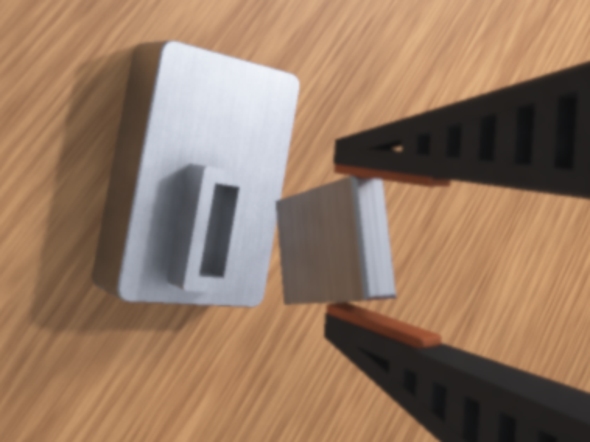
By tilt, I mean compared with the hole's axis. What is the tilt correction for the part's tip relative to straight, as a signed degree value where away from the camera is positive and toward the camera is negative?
-17°
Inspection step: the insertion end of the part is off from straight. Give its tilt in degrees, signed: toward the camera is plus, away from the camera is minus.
-17°
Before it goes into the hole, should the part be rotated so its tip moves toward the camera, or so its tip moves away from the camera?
It should be rotated so its tip moves toward the camera.
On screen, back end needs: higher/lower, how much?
Lower, 11°
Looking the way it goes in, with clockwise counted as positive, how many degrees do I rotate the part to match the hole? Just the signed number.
+8
